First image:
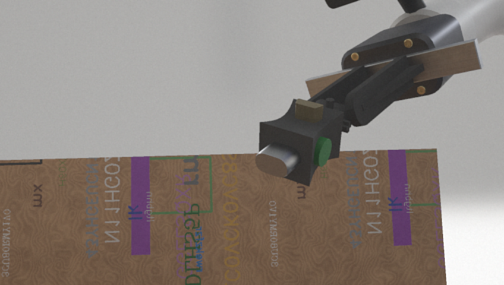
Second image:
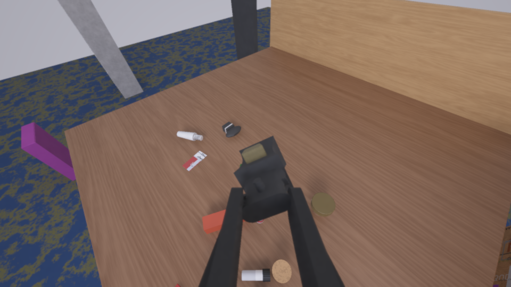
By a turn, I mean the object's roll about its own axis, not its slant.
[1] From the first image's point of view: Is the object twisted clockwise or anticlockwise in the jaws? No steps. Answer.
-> clockwise

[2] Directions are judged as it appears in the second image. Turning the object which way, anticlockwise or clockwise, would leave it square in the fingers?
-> clockwise
